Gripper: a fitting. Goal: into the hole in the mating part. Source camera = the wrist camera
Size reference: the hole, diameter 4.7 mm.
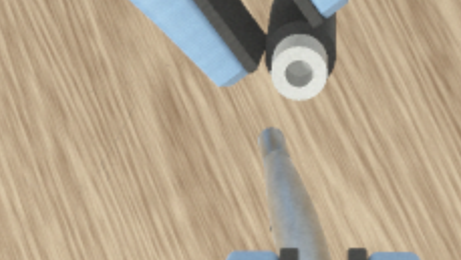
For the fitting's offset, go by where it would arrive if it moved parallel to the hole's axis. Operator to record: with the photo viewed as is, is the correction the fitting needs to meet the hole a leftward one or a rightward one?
Rightward
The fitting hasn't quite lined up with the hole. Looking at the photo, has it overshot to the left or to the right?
It has overshot to the left.
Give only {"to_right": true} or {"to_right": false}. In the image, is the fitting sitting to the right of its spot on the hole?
{"to_right": false}
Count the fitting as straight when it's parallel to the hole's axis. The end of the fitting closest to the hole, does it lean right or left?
It leans left.
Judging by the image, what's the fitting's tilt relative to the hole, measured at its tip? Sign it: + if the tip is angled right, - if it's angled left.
-10°
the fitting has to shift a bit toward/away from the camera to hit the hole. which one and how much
toward, 2.3 mm
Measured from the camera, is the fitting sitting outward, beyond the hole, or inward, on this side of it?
Outward
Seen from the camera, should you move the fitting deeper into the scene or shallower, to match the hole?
Shallower
